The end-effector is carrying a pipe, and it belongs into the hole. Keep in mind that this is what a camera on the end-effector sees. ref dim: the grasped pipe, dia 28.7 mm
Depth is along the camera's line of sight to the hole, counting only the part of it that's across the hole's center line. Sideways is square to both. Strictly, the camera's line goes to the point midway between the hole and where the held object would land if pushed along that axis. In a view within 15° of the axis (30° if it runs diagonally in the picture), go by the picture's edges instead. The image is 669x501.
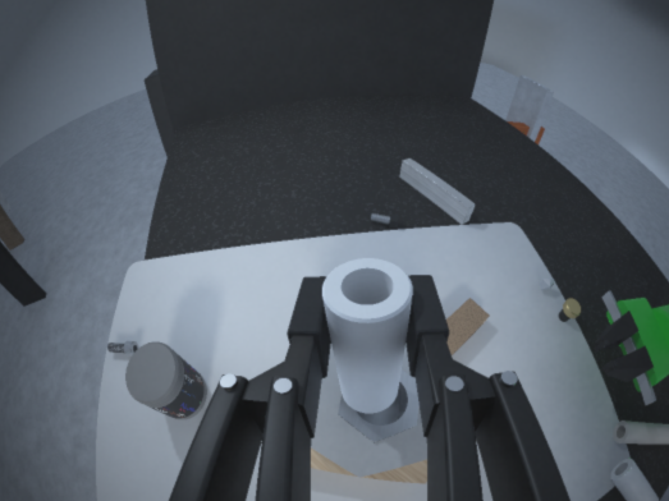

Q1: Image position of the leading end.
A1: x=369, y=387

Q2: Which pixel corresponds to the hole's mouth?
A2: x=380, y=398

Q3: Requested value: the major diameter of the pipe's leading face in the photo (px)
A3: 57

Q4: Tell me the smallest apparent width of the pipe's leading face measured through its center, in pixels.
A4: 50

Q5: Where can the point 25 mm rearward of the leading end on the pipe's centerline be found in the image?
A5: x=369, y=363

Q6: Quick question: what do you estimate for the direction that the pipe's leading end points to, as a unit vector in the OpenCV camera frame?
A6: [0.04, 0.74, 0.67]

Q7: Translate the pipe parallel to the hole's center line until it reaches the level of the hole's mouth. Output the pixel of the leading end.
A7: x=368, y=392

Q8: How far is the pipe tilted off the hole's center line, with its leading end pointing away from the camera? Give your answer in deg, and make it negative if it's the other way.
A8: -7

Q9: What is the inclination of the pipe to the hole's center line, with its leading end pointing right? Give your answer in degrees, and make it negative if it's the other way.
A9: 9

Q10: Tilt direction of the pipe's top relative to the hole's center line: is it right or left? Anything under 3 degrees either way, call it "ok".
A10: Left
